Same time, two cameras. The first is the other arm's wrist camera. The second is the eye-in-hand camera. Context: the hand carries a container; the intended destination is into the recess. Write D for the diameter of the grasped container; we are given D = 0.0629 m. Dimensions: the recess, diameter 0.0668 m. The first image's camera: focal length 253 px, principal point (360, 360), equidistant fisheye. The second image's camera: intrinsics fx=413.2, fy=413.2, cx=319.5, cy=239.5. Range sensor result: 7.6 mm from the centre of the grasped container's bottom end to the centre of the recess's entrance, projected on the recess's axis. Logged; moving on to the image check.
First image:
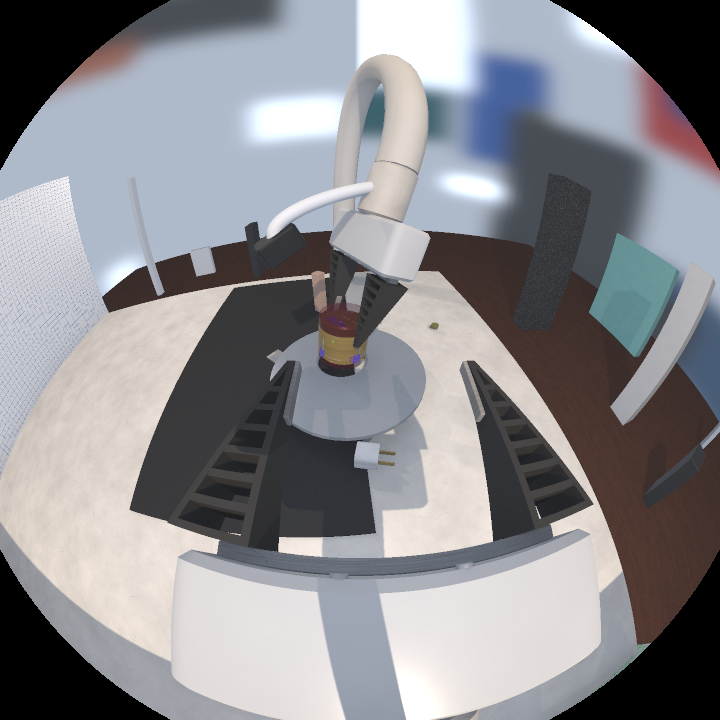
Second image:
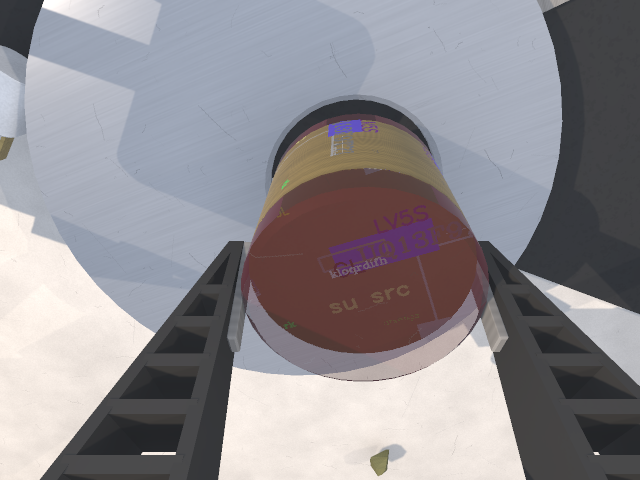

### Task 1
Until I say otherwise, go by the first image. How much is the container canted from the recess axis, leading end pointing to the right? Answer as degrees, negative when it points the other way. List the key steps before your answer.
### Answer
Leading end at (341, 354)
50 mm back along its center line: (344, 323)
If it were straight, that would be at (340, 323)
The difference has a component of 4.3 px to the right
At about 0.81 px/mm, that's 4.3 / 0.81 = 5.3 mm
Its back end leans asin(5.3 / 50) = 6° that way, so its leading end points to the left
Final answer: -6
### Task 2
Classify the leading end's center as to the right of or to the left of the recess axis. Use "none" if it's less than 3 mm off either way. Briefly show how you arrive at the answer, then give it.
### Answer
Leading end at (341, 354), recess at (341, 358)
Gap along the axis ≈ 7.6 mm
Pushed straight in, it lands at (342, 358)
Its miss has a component of 0.2 px to the right
Scale that way ≈ 0.73 px/mm
Offset = 0.2 / 0.73 = 0.3 mm
Final answer: none
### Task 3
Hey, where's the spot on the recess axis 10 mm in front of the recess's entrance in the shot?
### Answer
(341, 353)
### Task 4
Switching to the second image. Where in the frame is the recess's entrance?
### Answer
(353, 187)
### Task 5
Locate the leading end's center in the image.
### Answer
(355, 195)
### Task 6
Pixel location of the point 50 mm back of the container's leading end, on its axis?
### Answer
(360, 272)
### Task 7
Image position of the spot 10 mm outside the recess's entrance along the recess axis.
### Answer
(355, 196)
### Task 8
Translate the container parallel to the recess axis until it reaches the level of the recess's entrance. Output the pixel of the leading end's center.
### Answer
(353, 188)
